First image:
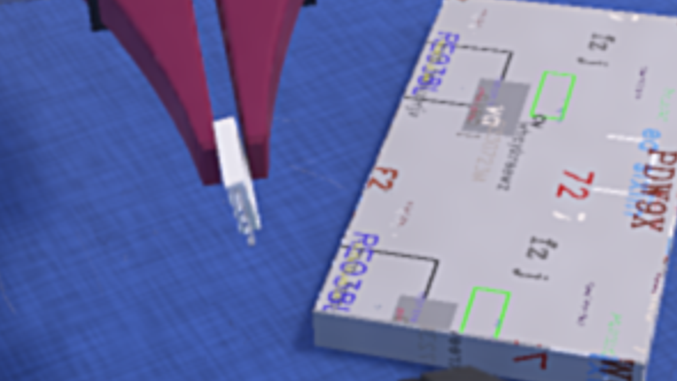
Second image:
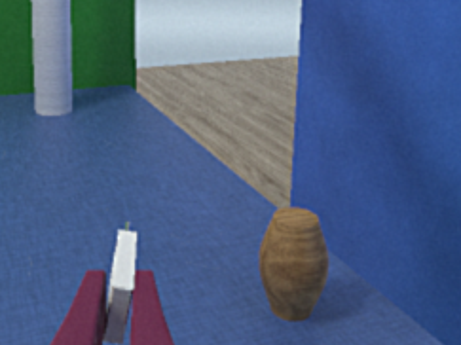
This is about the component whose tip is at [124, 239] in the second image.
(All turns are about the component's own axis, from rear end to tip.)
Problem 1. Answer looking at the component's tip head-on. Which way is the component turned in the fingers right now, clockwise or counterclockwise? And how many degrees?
Counterclockwise, 10°

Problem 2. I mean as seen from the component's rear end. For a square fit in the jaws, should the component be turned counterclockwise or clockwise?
Counterclockwise

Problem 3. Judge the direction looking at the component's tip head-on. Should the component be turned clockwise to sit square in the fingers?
Yes

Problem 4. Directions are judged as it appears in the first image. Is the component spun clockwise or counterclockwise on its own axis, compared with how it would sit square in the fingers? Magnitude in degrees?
Counterclockwise, 10°
